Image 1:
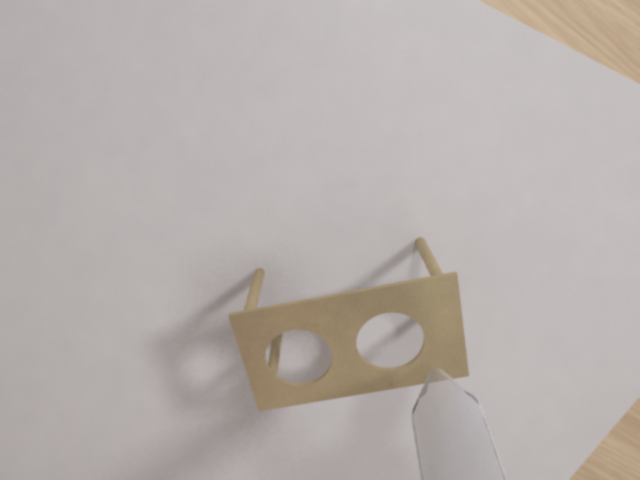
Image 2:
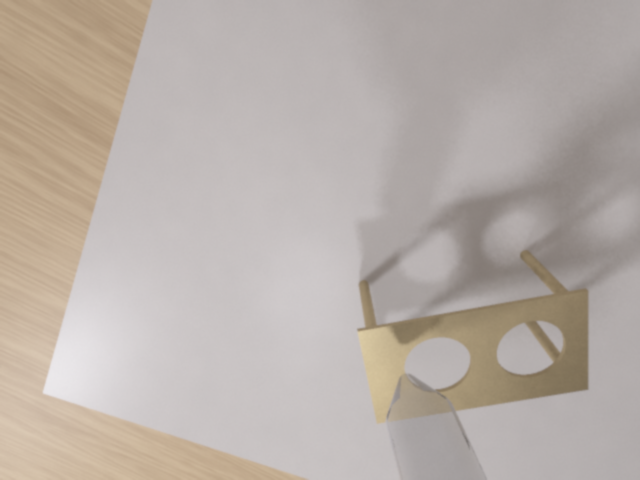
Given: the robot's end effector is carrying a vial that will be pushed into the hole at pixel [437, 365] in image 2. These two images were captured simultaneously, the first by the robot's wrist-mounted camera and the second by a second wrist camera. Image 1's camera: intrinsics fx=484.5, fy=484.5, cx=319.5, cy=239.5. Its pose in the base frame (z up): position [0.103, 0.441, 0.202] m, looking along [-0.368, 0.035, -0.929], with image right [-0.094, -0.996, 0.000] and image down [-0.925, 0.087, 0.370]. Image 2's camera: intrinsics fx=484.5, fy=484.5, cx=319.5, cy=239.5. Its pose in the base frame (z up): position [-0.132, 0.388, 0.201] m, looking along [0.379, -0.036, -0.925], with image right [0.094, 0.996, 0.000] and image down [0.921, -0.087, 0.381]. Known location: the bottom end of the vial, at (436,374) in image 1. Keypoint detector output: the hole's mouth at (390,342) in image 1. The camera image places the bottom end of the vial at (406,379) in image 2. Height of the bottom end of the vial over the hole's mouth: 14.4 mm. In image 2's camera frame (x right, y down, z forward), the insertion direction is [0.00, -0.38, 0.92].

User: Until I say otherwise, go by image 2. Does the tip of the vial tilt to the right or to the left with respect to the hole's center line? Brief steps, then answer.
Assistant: Tip at (406,379)
30 mm back along its center line: (427,439)
If it were straight, that would be at (422,441)
The difference has a component of 6.0 px to the right
At about 3.19 px/mm, that's 6.0 / 3.19 = 1.9 mm
Its tail end leans asin(1.9 / 30) = 4° that way, so its tip points to the left
=> left
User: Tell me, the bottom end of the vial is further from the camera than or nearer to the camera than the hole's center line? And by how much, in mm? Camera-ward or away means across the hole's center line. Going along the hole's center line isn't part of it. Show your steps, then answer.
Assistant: Image 2: tip at (406,379), hole at (437,365)
Image 1: tip at (436,374), hole at (390,342)
Let g be the gap along the axis, d the offset away from image 2's camera, and s the offset to the right in image 2
s ≈ -13.2 mm
In image 2 it looks 1.4 mm out along the axis: 0.63 g + 0.78 d + 0.04 s = 1.4
In image 1 it looks 14.9 mm out along the axis: 0.57 g - 0.82 d + 0.06 s = 14.9
Solving: g = 14.4 mm, d = -9.1 mm
=> nearer, 9.1 mm
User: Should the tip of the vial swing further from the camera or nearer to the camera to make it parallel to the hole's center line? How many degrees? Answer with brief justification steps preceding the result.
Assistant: Tip at (406,379)
30 mm back along its center line: (427,439)
If it were straight, that would be at (422,441)
The difference has a component of 0.3 px nearer to the camera
At about 2.43 px/mm, that's 0.3 / 2.43 = 0.1 mm
Its tail end leans asin(0.1 / 30) = 0° that way
=> 0 degrees
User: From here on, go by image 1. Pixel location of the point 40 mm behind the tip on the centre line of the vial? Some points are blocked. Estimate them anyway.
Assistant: (458,462)
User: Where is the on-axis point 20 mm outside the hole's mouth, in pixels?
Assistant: (398,374)
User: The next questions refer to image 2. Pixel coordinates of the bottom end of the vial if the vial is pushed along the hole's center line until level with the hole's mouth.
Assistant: (400,356)
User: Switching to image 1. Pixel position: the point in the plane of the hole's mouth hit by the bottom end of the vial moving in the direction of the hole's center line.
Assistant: (428,352)
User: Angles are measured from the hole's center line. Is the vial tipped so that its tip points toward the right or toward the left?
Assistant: Its tip points toward the right.
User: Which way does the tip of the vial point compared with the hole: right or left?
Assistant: Right
